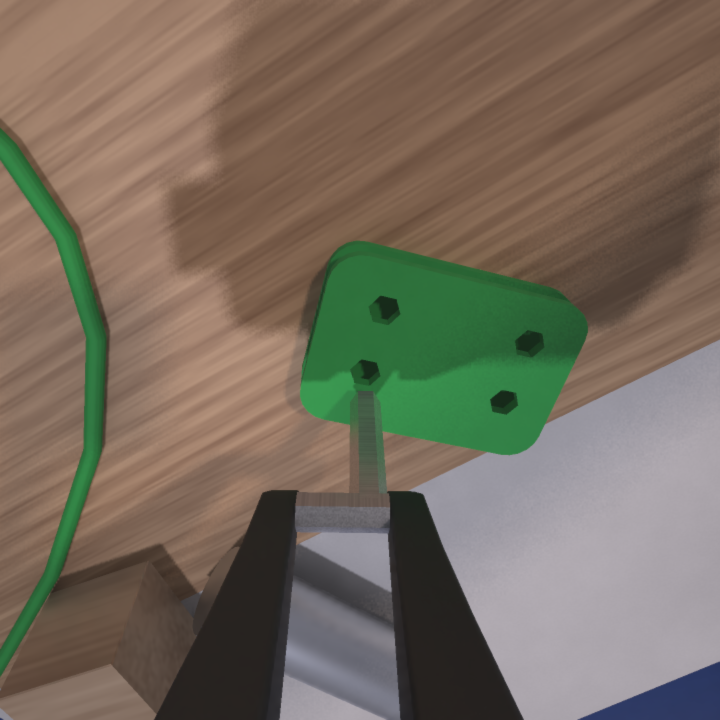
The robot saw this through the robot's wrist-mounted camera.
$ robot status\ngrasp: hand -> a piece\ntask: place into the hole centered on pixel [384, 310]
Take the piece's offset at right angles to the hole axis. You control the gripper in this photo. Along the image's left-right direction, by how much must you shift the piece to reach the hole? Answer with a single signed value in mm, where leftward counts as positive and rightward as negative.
-8 mm
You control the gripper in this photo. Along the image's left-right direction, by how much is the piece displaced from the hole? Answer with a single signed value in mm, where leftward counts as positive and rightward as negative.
+8 mm
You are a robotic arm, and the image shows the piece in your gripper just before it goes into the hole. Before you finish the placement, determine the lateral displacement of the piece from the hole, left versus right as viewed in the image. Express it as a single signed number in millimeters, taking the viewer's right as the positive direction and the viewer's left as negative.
-8 mm
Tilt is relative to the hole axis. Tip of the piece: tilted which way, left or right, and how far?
2.7° to the right
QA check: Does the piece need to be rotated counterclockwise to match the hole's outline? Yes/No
No
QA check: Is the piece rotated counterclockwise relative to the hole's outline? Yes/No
Yes
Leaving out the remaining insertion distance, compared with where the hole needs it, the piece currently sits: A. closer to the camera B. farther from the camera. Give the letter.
B
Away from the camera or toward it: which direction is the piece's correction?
Toward the camera.
